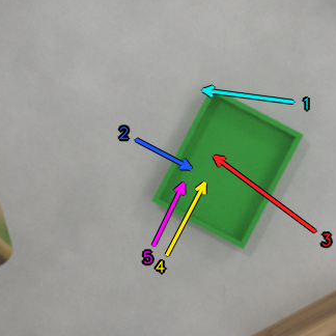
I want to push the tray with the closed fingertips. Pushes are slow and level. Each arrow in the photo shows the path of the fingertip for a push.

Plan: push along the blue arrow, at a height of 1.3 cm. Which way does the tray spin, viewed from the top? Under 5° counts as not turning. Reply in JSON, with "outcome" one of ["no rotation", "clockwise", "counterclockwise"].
{"outcome": "counterclockwise"}

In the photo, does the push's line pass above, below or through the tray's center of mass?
Below it

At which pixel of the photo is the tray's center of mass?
(227, 167)

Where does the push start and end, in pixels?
From (136, 139) to (189, 167)
